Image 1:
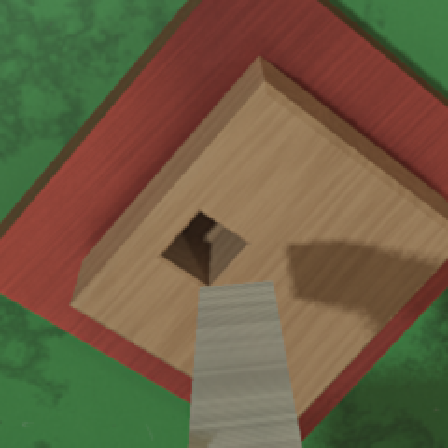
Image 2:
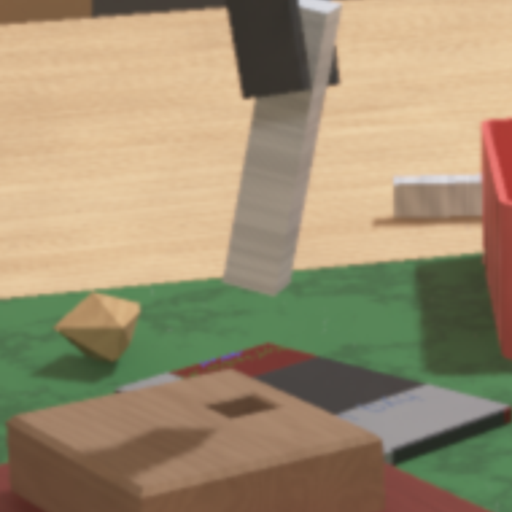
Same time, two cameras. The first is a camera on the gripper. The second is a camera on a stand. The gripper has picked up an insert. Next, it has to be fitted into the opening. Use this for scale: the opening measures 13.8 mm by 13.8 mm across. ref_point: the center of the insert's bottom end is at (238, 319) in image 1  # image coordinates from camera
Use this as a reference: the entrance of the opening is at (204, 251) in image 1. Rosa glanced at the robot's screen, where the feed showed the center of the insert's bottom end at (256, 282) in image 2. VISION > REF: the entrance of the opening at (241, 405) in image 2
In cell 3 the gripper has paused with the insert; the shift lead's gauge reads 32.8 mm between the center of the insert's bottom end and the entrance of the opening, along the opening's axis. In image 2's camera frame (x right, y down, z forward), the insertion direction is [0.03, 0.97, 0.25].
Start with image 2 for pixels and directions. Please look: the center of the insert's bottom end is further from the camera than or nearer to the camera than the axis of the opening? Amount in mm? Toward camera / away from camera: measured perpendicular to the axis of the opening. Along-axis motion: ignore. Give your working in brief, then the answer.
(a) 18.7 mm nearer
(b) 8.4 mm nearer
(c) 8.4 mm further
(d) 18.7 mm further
Image 2: tip at (256, 282), opening at (241, 405)
Image 1: tip at (238, 319), opening at (204, 251)
Let g be the gap along the axis, d the offset away from image 2's camera, and s the offset to the right in image 2
s ≈ 4.8 mm
In image 2 it looks 28.8 mm out along the axis: 0.95 g + 0.3 d = 28.8
In image 1 it looks 6.0 mm across the axis (right is positive): -0.93 d - 0.37 s = 6.0
Solving: g = 33.0 mm, d = -8.4 mm
Final answer: b
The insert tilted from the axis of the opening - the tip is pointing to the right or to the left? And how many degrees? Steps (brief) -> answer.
Tip at (256, 282)
50 mm back along its center line: (293, 78)
If it were straight, that would be at (247, 72)
The difference has a component of 46.1 px to the right
At about 4.35 px/mm, that's 46.1 / 4.35 = 10.6 mm
Its back end leans asin(10.6 / 50) = 12° that way, so its tip points to the left
Final answer: 12 degrees left
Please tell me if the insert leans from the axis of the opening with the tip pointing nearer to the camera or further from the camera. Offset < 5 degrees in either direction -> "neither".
neither
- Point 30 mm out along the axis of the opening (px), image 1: (203, 346)
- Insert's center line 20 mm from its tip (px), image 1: (241, 382)
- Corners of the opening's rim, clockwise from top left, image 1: (199, 212), (248, 245), (209, 288), (160, 257)
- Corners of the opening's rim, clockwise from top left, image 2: (202, 403), (251, 393), (280, 406), (231, 417)
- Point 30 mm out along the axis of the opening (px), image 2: (236, 285)
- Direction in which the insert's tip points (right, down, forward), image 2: [-0.18, 0.94, 0.30]
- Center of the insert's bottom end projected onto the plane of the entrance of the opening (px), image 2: (262, 414)
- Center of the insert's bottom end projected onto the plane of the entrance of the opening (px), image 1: (232, 220)
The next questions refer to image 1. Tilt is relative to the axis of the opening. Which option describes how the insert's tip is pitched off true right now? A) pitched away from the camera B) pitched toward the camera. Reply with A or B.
A
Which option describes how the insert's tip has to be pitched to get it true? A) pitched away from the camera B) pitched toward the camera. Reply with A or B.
B
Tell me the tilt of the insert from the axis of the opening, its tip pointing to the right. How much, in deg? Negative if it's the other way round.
1
